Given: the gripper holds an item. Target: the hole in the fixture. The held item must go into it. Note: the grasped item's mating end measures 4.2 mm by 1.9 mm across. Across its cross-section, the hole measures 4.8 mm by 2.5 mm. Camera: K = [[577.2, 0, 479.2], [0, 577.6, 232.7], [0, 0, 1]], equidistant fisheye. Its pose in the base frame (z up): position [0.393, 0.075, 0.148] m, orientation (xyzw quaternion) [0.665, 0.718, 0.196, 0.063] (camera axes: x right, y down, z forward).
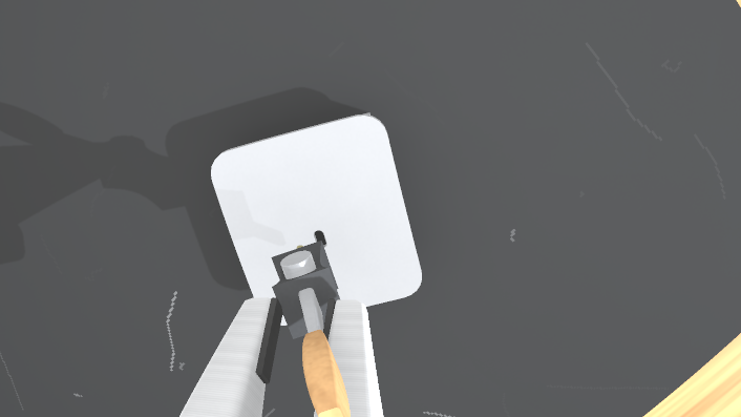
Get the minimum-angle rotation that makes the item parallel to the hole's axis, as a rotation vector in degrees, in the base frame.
[10, 3, 0]

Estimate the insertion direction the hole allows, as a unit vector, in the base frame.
[0.00, 0.00, -1.00]

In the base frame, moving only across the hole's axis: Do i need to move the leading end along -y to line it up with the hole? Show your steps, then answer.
Move right ≈ 3.6 mm, along [0.23, 0.97, 0.00]
Move farther from the camera ≈ -2.5 mm, along [0.97, -0.23, 0.00]
y: 3.6 × 0.97 + -2.5 × -0.23 = 4.1 mm
Answer: no

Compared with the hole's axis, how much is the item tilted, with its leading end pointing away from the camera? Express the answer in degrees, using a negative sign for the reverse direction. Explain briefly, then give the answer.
Leading end at [301, 252]
50 mm back along its center line: [320, 356]
If it were straight, that would be at [271, 372]
The difference has a component of 23.7 px closer to the camera
At about 4.89 px/mm, that's 23.7 / 4.89 = 4.8 mm
Its tail end leans asin(4.8 / 50) = 6° that way, so its leading end points farther from the camera
Answer: +6

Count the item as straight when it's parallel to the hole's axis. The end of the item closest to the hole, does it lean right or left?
It leans left.

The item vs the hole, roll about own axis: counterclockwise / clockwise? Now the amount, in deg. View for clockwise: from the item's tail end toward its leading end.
1° counterclockwise

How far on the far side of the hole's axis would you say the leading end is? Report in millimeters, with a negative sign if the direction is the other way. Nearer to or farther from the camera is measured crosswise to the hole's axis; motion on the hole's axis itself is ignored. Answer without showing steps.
+2.5

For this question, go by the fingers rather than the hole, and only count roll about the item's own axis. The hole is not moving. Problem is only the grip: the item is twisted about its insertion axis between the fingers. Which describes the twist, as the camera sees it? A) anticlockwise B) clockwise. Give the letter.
A

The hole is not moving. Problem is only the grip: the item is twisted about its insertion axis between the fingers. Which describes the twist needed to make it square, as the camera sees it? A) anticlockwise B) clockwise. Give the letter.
B

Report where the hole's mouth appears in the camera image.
[320, 239]

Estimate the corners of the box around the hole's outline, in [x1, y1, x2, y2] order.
[313, 230, 326, 248]

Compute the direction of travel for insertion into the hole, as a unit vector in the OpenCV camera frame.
[-0.17, -0.37, 0.91]

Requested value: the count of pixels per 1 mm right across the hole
4.0

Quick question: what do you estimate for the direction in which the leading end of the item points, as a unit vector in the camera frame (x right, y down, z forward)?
[-0.34, -0.31, 0.89]

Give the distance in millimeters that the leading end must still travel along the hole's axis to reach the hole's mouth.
4.9 mm

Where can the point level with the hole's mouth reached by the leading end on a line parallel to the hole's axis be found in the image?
[304, 245]
